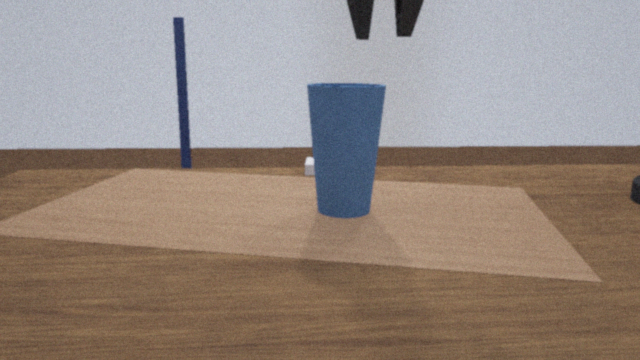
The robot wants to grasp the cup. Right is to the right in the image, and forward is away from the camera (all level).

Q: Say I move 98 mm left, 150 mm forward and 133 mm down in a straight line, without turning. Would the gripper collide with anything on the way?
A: Yes.
